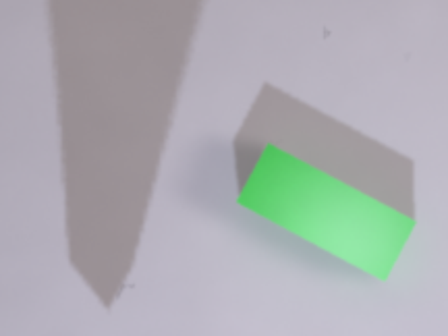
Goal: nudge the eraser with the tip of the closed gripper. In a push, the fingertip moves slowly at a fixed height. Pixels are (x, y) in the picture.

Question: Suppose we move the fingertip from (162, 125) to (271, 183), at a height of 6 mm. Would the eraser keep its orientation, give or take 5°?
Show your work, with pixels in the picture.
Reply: In the picture, it goes mostly right.
The center of mass is at (326, 212).
The push's line passes through the center of mass.
Pushing right, through the center of mass, slides it with almost no turn.
Answer: Yes
